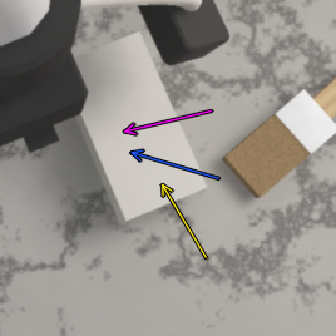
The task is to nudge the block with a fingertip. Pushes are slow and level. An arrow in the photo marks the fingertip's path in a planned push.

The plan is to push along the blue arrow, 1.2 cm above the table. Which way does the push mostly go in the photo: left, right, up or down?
left

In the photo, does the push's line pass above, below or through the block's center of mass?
Below it

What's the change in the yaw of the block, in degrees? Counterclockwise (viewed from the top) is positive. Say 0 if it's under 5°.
-23
